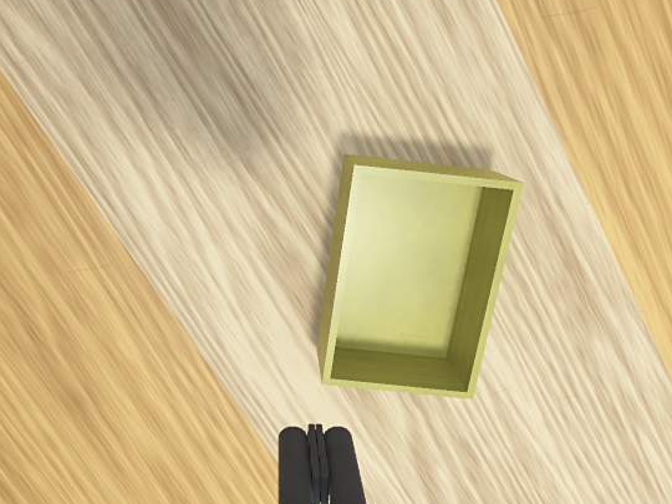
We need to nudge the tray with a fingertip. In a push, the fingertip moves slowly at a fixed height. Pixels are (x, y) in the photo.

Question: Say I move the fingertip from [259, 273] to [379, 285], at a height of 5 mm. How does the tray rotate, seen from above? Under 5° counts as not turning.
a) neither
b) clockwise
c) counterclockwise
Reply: c
